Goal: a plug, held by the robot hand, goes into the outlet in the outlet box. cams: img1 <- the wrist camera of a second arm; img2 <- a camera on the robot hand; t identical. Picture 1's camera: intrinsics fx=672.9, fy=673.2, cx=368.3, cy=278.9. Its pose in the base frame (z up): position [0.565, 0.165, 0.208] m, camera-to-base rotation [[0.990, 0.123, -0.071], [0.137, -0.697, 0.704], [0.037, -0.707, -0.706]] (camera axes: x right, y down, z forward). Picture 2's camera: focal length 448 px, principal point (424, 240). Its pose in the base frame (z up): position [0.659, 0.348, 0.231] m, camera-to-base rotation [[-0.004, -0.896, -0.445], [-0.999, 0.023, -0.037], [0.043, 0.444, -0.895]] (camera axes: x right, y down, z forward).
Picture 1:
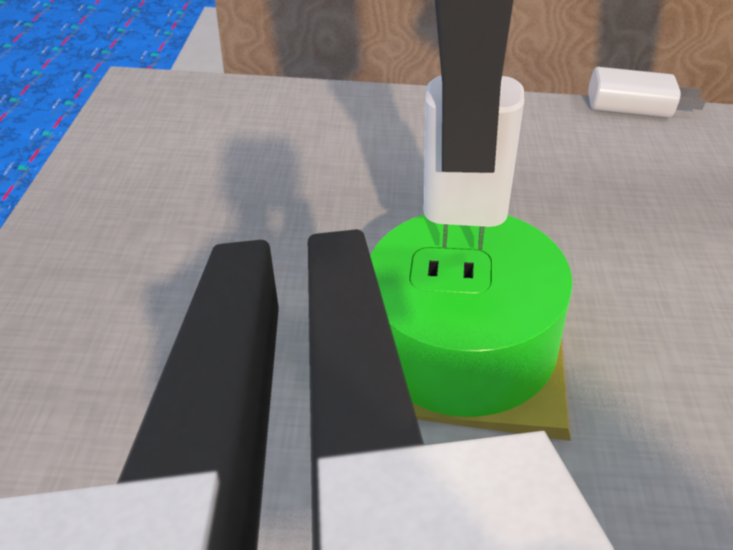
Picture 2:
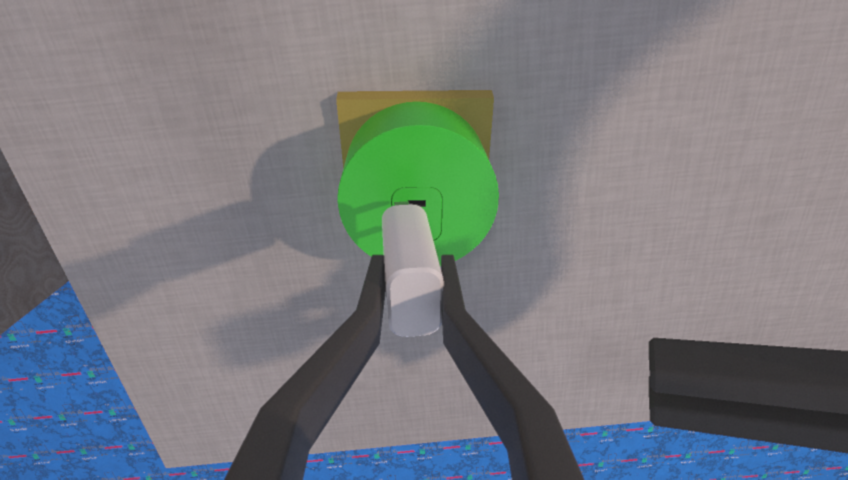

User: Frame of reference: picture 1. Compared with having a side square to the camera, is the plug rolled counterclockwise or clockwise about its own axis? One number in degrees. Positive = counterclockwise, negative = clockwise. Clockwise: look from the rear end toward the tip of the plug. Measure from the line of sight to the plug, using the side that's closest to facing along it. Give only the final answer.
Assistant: 1
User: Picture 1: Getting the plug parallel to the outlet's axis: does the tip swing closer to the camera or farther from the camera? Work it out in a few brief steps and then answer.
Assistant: If it were straight, the plug would be seen about 49° from end-on
It's seen about 45° from end-on
Its rear end leans 49 - 45 = 4° closer to the camera, so its tip points farther from the camera
Answer: closer
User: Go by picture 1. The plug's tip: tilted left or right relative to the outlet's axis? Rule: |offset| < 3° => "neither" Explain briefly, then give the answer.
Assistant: Tip at (462, 243)
30 mm back along its center line: (467, 179)
If it were straight, that would be at (465, 175)
The difference has a component of 1.9 px right
At about 3.06 px/mm, that's 1.9 / 3.06 = 0.6 mm
Its rear end leans asin(0.6 / 30) = 1° that way, so its tip points left
Answer: neither
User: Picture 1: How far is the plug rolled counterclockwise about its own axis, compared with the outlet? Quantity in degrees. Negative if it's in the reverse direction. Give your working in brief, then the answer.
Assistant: Across its tip, its midline runs from (442, 242) to (482, 245)
Matched to the outlet, that would run from (442, 242) to (482, 245)
So it's rolled about 0°
Answer: 0
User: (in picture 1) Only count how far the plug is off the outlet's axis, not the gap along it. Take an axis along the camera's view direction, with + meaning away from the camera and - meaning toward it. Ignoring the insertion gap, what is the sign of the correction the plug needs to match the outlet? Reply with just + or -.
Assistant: -
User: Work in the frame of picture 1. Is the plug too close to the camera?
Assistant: No.
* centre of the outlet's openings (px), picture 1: (450, 269)
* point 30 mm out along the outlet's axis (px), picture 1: (453, 203)
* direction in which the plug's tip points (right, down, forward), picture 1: [0.05, 0.66, 0.75]
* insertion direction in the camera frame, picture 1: [0.06, 0.72, 0.70]
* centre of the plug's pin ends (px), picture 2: (401, 215)
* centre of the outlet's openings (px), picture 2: (417, 215)
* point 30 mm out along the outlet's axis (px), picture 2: (419, 251)
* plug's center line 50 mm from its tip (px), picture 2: (411, 281)
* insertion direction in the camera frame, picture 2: [-0.04, -0.53, 0.85]
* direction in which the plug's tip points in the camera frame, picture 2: [-0.11, -0.51, 0.85]
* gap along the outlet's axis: 6.3 mm
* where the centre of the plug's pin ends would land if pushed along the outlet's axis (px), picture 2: (401, 209)
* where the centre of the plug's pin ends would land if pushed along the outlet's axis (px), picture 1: (461, 256)
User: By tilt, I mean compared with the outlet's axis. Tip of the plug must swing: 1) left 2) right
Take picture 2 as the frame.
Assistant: 2
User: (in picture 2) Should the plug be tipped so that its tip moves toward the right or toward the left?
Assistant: Its tip should move toward the right.
